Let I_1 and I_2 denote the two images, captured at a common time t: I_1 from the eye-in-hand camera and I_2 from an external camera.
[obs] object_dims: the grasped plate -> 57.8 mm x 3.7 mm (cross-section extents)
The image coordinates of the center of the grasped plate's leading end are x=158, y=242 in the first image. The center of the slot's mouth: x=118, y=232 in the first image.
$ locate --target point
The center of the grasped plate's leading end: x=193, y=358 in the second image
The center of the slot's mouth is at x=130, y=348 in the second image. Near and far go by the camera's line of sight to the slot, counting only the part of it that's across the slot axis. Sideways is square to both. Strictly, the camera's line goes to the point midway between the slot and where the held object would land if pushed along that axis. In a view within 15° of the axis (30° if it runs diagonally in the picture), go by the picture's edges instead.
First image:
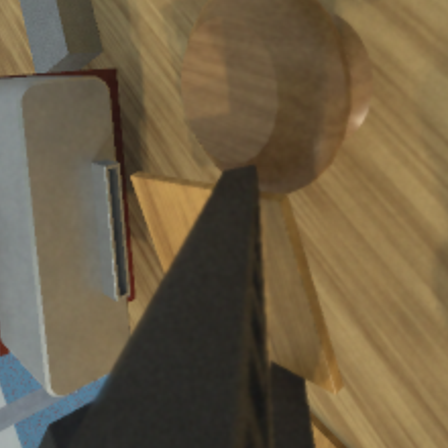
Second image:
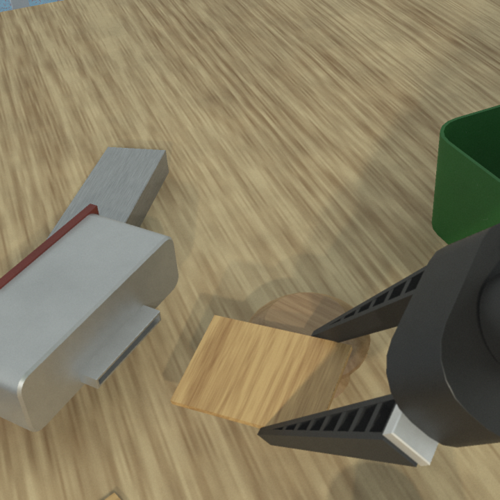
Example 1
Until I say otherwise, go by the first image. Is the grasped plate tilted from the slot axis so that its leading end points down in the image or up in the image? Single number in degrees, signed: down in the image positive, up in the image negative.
1
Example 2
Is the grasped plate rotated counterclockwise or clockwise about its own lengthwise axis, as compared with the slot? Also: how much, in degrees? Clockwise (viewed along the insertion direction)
13 degrees counterclockwise
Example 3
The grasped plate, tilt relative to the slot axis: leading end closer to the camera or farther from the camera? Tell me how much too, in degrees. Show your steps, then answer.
If it were straight, the grasped plate would be seen about 37° from end-on
It's seen about 31° from end-on
Its back end leans 37 - 31 = 6° closer to the camera, so its leading end points farther from the camera
So: 6 degrees farther
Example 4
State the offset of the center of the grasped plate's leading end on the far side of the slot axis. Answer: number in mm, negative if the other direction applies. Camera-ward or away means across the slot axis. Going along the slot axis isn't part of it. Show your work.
The first image: leading end at x=158, y=242, slot at x=118, y=232
The second image: leading end at x=193, y=358, slot at x=130, y=348
Let g be the gap along the axis, d the offset away from the first image's camera, and s the offset downward in the first image
s ≈ -2.5 mm
In the first image it looks 15.4 mm out along the axis: 0.54 g + 0.84 d + 0.01 s = 15.4
In the second image it looks 34.2 mm out along the axis: 0.86 g + 0.15 d - 0.49 s = 34.2
Solving: g = 39.6 mm, d = -7.1 mm
So: -7.1
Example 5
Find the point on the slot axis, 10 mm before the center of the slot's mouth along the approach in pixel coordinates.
x=129, y=237
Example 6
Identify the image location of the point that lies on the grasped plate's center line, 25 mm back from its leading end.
x=193, y=255
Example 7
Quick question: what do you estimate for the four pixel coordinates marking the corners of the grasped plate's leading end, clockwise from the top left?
x=129, y=175, x=138, y=171, x=185, y=305, x=177, y=310
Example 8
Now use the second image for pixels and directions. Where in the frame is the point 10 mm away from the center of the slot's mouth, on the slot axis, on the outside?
x=144, y=354
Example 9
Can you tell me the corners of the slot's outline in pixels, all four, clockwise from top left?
x=158, y=314, x=159, y=319, x=99, y=385, x=98, y=379
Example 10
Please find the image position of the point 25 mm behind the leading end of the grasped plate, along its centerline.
x=234, y=368
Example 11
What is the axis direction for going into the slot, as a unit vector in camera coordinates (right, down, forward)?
[-0.87, -0.26, 0.42]
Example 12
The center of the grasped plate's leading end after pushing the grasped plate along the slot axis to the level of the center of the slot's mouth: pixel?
x=135, y=336
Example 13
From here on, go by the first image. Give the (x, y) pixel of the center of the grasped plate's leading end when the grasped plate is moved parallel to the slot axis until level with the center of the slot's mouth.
x=108, y=221
